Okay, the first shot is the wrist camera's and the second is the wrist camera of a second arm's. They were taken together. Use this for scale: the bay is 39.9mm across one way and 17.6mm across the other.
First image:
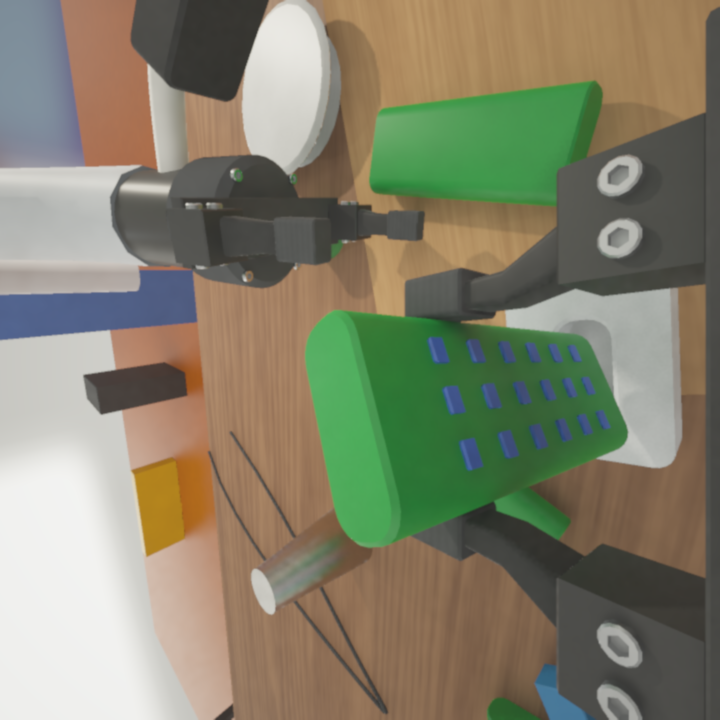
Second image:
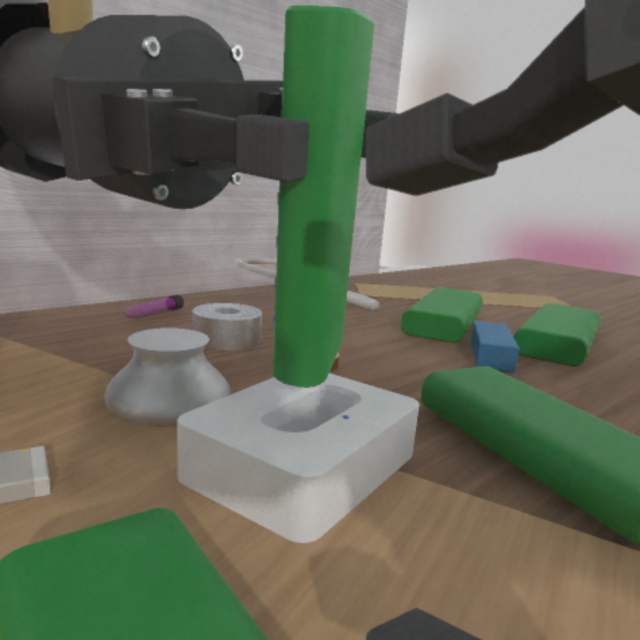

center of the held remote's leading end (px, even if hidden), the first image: (582, 392)
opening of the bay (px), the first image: (583, 375)
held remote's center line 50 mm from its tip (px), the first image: (496, 403)
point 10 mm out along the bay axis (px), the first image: (574, 381)
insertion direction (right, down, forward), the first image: [0.71, -0.16, 0.69]
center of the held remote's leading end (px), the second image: (309, 357)
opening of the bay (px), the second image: (311, 405)
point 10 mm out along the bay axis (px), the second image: (313, 377)
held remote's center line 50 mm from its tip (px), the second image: (320, 203)
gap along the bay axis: 15 mm
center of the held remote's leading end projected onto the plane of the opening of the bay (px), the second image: (306, 400)
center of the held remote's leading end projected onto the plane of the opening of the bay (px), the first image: (595, 382)

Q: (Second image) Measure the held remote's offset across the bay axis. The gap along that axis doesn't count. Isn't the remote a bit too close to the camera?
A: No

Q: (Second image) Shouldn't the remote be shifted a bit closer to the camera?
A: Yes

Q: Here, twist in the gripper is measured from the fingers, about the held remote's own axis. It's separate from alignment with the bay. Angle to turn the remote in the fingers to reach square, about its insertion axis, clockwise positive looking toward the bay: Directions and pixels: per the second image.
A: +22°

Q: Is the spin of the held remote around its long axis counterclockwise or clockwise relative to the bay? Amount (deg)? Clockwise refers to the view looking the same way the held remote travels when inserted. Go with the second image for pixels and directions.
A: counterclockwise, 22°

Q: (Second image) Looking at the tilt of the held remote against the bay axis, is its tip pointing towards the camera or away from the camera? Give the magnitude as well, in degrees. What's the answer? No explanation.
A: away, 11°

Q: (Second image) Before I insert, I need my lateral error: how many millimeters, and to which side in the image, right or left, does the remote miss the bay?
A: 2 mm, left

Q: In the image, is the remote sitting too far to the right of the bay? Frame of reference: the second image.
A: No

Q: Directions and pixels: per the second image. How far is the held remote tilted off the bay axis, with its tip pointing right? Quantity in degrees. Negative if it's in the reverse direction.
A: 0

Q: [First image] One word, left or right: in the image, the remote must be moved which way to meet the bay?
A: left

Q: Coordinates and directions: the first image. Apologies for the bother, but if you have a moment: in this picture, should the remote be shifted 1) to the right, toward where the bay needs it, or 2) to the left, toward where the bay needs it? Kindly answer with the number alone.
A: 2

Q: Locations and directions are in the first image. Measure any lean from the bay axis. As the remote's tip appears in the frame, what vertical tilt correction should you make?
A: Tip tilted up

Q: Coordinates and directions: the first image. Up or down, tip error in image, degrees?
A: Down 8°
